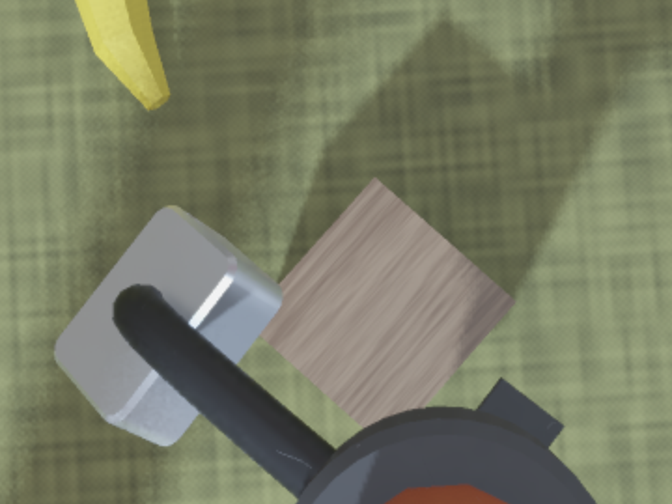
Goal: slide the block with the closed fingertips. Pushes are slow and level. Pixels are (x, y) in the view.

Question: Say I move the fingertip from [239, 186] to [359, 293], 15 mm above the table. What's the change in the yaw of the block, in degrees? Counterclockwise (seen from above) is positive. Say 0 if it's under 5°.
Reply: 0
